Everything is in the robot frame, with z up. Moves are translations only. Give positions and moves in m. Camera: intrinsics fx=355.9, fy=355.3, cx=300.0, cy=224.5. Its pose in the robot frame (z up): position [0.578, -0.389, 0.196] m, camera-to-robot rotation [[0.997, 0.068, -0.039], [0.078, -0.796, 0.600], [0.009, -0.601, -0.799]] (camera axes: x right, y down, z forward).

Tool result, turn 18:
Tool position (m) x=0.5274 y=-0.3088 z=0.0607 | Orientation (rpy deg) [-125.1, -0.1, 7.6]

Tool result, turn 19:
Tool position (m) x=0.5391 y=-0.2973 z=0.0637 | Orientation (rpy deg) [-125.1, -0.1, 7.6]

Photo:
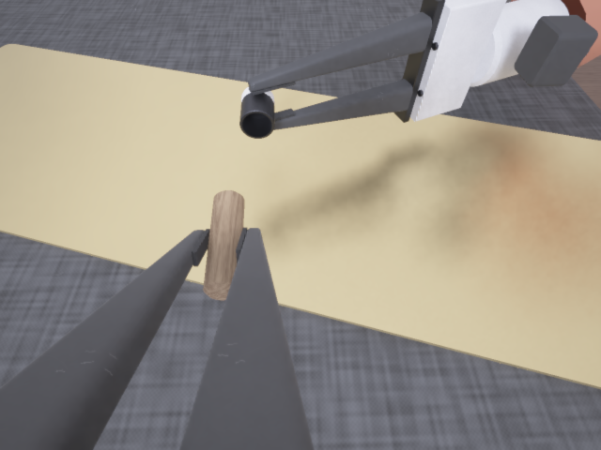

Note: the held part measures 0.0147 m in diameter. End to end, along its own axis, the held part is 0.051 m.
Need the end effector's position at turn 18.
x=0.5274 y=-0.3088 z=0.0607
